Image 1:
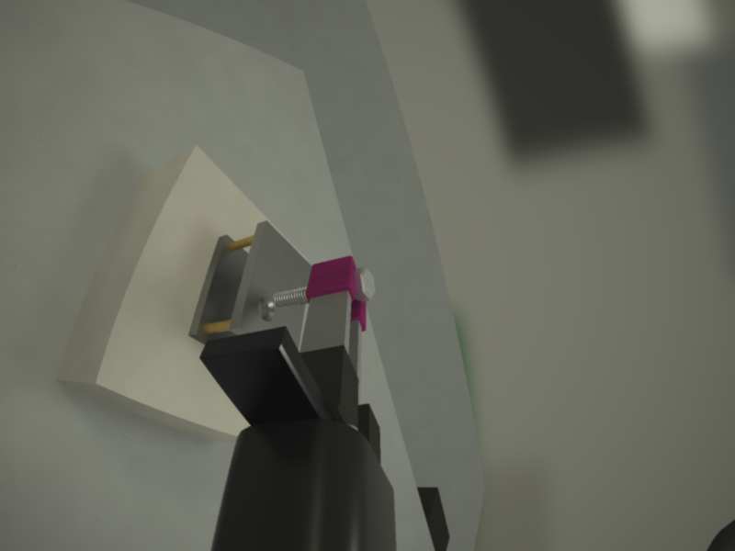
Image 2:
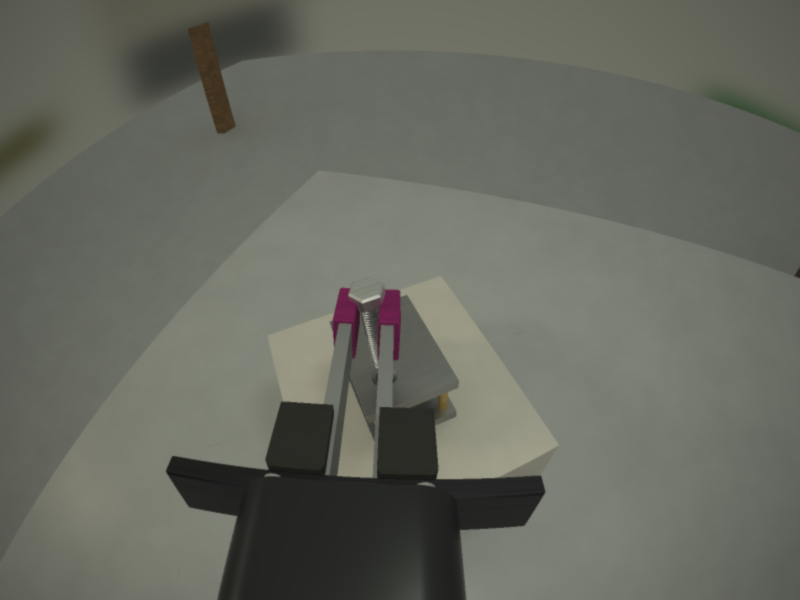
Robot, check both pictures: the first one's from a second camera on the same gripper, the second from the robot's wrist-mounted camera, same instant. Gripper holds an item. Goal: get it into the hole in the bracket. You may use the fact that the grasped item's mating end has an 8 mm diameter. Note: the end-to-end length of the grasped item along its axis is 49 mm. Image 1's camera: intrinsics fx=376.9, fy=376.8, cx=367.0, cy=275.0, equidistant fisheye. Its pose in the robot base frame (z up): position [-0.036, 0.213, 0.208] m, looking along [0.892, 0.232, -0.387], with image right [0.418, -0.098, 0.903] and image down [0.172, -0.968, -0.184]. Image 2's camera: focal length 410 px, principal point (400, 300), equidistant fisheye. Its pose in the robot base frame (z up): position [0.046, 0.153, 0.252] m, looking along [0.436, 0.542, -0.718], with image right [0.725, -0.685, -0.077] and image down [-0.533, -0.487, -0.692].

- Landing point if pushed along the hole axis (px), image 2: (381, 370)
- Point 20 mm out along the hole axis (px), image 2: (379, 350)
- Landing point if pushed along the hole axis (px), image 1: (267, 302)
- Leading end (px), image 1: (277, 300)
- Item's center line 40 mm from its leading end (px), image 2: (368, 303)
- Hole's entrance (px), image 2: (384, 376)

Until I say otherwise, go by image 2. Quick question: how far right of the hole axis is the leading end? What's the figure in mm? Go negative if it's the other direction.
-0.6

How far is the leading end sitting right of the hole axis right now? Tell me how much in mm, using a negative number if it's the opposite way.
-0.6

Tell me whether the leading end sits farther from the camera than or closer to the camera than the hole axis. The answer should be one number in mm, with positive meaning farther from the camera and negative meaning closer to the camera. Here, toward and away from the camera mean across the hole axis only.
3.5

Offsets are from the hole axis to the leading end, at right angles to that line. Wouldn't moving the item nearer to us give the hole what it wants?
Yes

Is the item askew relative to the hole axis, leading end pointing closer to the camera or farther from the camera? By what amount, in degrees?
0°
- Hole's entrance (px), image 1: (266, 309)
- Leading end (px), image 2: (380, 363)
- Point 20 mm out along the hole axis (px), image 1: (300, 302)

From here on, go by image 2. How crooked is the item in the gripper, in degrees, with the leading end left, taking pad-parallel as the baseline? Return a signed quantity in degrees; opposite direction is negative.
-7
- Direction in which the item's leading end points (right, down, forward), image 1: [-0.90, 0.18, 0.39]
